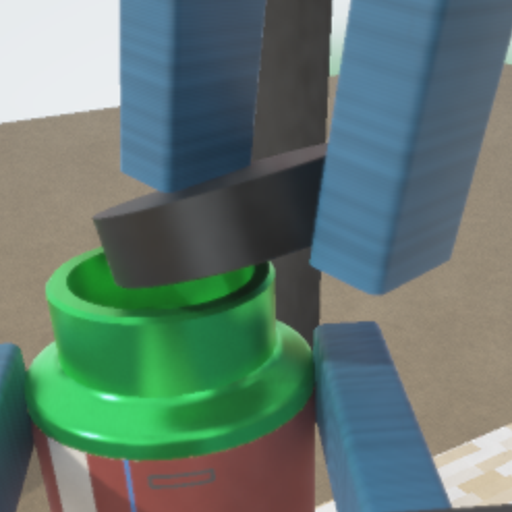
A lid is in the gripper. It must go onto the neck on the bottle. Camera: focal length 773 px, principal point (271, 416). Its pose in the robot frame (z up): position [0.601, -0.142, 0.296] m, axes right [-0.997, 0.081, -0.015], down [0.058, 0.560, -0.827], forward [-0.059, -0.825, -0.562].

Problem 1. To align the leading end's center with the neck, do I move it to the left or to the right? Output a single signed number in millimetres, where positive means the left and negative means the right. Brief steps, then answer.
Leading end at (245, 244), neck at (160, 271)
Gap along the axis ≈ 7.2 mm
Pushed straight on, it lands at (247, 283)
Its miss has a component of 84.9 px to the right
Scale that way ≈ 5.58 px/mm
Offset = 84.9 / 5.58 = 15.2 mm
=> 15.2

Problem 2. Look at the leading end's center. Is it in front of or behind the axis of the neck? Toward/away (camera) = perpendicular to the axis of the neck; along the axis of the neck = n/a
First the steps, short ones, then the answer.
Leading end at (245, 244), neck at (160, 271)
Gap along the axis ≈ 7.2 mm
Pushed straight on, it lands at (247, 283)
Its miss has a component of 17.3 px toward the viewer
Scale that way ≈ 2.07 px/mm
Offset = 17.3 / 2.07 = 8.4 mm
=> in front

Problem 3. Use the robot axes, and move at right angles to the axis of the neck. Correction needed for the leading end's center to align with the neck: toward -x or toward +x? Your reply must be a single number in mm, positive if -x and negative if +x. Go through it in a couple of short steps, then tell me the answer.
Move to the right ≈ -15.2 mm, along [-1.00, -0.02, 0.01]
Move away from the viewer ≈ 8.4 mm, along [0.02, -1.00, -0.04]
x: -15.2 × -1.0 + 8.4 × 0.02 = 15.4 mm
=> -15.4

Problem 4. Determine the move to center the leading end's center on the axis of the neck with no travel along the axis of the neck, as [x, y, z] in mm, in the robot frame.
[15.4, -8.0, -0.5]

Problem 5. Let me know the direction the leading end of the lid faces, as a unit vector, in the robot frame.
[-0.23, 0.23, -0.94]

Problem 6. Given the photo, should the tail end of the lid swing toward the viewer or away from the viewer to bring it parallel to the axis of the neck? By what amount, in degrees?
toward, 12 degrees

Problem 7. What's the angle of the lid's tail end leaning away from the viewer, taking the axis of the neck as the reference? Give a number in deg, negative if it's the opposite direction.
12

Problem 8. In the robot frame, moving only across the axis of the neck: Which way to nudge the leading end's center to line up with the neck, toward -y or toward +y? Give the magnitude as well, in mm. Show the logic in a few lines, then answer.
Move to the right ≈ -15.2 mm, along [-1.00, -0.02, 0.01]
Move away from the viewer ≈ 8.4 mm, along [0.02, -1.00, -0.04]
y: -15.2 × -0.02 + 8.4 × -1.0 = -8.1 mm
=> -y, 8.1 mm

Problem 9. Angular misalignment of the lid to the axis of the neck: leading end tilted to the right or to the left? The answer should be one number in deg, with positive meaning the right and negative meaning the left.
13

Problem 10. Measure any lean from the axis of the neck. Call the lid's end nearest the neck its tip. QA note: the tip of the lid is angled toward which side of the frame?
Right
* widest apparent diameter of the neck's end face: 221 px
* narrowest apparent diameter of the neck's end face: 80 px
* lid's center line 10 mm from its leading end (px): (228, 185)
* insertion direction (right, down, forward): [0.03, 0.85, 0.53]
